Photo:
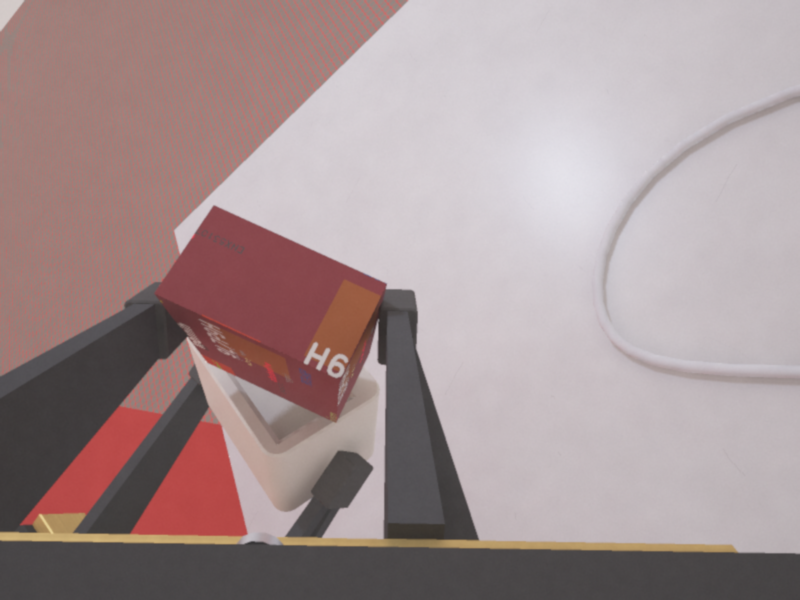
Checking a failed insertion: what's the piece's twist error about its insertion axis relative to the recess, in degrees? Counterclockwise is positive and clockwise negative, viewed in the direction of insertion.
30°
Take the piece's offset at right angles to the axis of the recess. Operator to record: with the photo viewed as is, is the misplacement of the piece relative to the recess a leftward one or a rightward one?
Rightward
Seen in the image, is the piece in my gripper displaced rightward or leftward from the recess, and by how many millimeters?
Rightward, 5 mm
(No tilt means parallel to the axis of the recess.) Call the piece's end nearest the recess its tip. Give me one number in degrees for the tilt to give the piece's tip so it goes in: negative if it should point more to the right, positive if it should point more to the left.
+2°
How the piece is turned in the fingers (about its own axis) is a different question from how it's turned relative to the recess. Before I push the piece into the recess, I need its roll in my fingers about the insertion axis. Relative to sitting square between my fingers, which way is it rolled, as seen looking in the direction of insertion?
Clockwise
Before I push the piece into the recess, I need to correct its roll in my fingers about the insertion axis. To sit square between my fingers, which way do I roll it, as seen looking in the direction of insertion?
Counterclockwise
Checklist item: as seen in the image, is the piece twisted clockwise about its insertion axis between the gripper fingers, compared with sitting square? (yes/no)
Yes
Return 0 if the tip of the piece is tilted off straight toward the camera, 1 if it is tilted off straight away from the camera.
1
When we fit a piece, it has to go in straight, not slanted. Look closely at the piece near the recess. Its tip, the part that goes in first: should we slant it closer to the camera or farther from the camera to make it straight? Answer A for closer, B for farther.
A
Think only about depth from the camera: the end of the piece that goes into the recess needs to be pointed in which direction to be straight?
Toward the camera
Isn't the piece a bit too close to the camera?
Yes
